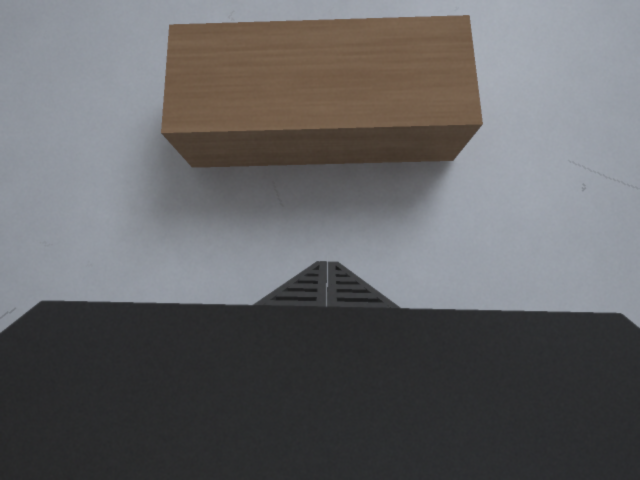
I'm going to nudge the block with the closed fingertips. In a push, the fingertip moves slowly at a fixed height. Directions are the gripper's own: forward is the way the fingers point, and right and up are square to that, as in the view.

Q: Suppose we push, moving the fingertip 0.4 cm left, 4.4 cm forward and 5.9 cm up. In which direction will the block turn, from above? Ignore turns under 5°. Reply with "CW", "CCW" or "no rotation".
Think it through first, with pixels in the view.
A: The push goes from (327, 281) to (321, 92).
In the view, it goes mostly up.
The center of mass is at (320, 97).
The push's line passes through the center of mass.
Pushing up, through the center of mass, slides it with almost no turn.
Answer: no rotation

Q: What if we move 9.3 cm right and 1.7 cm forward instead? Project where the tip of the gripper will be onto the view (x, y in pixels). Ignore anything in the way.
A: (571, 263)
